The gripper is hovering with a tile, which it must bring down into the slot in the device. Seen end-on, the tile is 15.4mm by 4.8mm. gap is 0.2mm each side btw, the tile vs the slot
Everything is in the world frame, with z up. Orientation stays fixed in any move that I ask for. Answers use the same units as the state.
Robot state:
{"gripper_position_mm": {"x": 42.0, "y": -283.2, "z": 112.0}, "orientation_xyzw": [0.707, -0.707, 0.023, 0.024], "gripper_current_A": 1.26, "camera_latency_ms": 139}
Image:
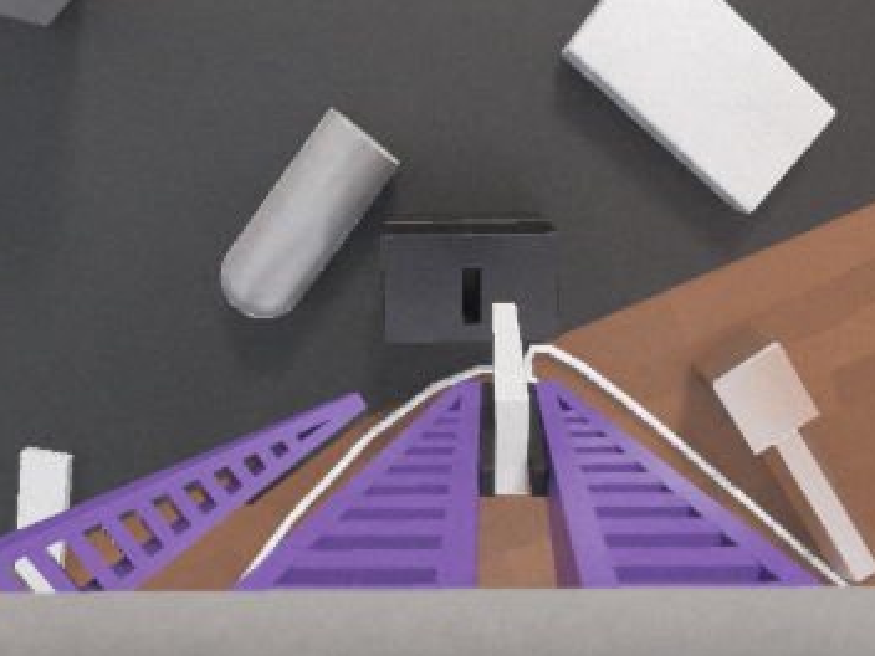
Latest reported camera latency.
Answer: 139 ms
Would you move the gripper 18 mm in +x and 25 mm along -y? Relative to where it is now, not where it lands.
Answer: {"x": 18.0, "y": -25.0, "z": 0.0}
